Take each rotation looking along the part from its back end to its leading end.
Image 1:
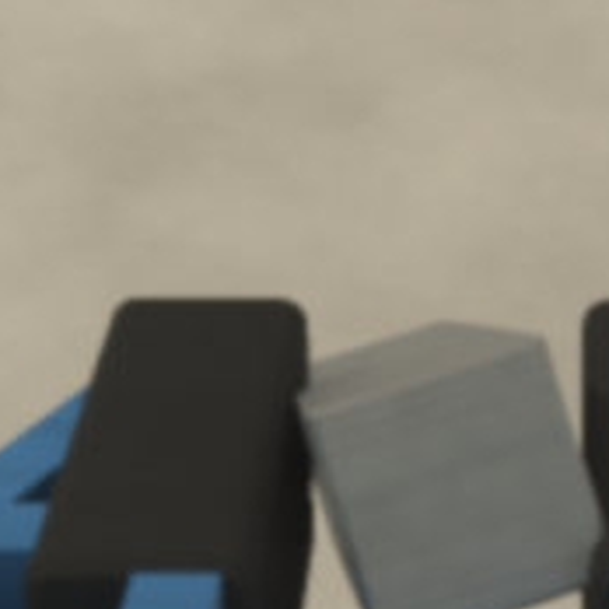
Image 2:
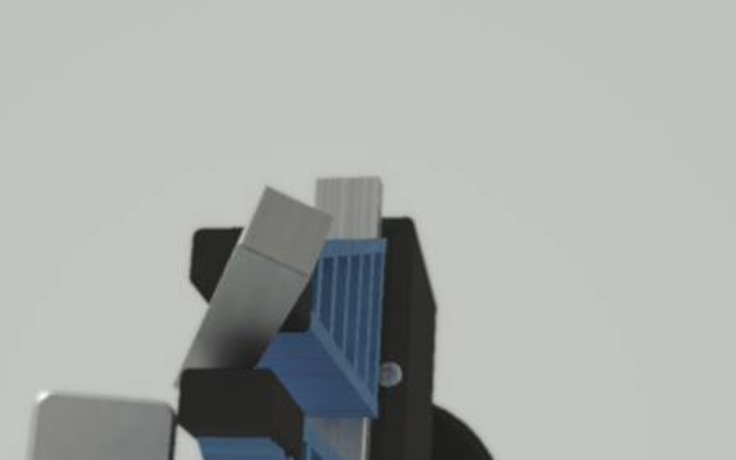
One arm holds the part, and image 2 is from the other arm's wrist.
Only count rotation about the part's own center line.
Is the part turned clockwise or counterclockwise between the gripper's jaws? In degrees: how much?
counterclockwise, 18 degrees
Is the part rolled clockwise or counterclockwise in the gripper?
counterclockwise
